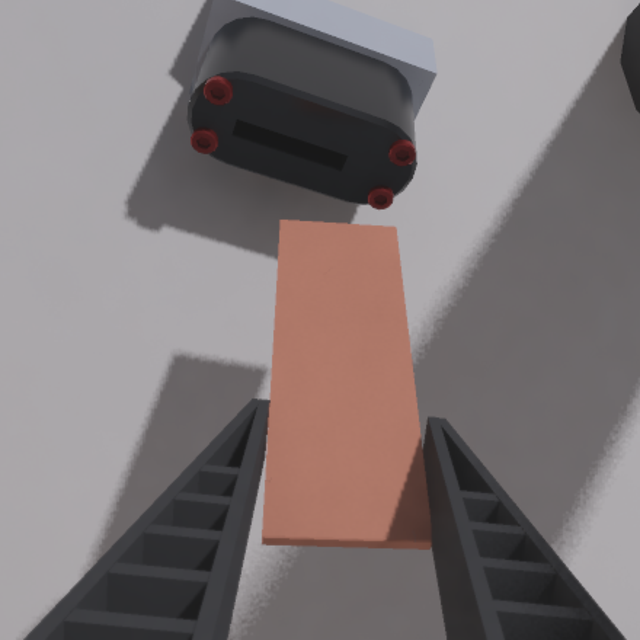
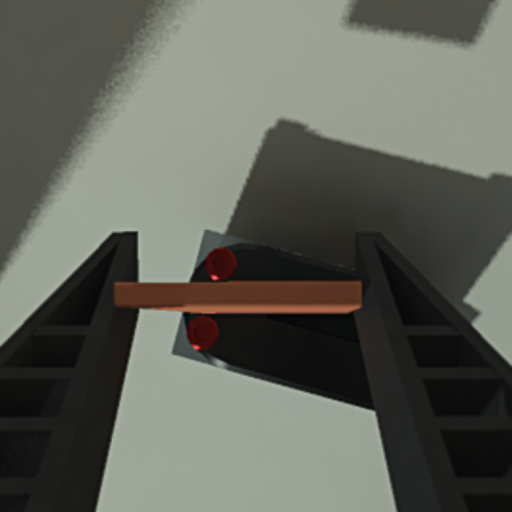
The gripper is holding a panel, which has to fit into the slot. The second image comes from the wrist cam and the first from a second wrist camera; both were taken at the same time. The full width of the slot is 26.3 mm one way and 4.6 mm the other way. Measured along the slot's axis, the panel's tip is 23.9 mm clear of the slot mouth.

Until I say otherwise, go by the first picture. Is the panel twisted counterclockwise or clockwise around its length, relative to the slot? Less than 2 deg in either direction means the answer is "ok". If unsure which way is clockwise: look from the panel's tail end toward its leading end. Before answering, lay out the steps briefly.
Across its leading end, its midline runs from (280, 223) to (395, 230)
Matched to the slot, that would run from (282, 211) to (391, 241)
So it's rolled about 15° counterclockwise
Answer: Counterclockwise
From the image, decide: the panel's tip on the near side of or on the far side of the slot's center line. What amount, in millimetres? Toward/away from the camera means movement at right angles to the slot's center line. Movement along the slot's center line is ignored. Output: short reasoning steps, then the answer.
Leading end at (338, 226), slot at (290, 146)
Gap along the axis ≈ 23.9 mm
Pushed straight in, it lands at (341, 163)
Its miss has a component of 12.3 px to the far side
Scale that way ≈ 3.76 px/mm
Offset = 12.3 / 3.76 = 3.3 mm
Answer: 3.3 mm to the far side
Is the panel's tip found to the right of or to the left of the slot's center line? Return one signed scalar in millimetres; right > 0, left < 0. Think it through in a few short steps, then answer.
Leading end at (338, 226), slot at (290, 146)
Gap along the axis ≈ 23.9 mm
Pushed straight in, it lands at (341, 163)
Its miss has a component of 52.9 px right
Scale that way ≈ 4.38 px/mm
Offset = 52.9 / 4.38 = 12.1 mm
Answer: +12.1
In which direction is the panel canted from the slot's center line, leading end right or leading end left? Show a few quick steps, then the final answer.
Leading end at (338, 226)
50 mm back along its center line: (343, 420)
If it were straight, that would be at (327, 416)
The difference has a component of 16.5 px right
At about 6.22 px/mm, that's 16.5 / 6.22 = 2.7 mm
Its tail end leans asin(2.7 / 50) = 3° that way, so its leading end points left
Answer: Left
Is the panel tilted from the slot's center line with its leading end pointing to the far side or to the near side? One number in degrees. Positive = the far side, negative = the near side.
-1
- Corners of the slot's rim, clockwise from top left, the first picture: (236, 119), (348, 155), (341, 171), (231, 135)
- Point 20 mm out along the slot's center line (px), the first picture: (282, 196)
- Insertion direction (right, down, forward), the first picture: [0.03, -0.67, 0.74]
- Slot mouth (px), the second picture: (336, 324)
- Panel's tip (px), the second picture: (273, 305)
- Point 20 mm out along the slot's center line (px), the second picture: (344, 326)
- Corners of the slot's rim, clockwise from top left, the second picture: (272, 294), (407, 330), (402, 355), (266, 318)
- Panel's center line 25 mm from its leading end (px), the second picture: (264, 303)
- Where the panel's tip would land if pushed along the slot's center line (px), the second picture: (273, 305)
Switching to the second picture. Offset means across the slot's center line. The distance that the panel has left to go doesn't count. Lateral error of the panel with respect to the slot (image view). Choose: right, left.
Left
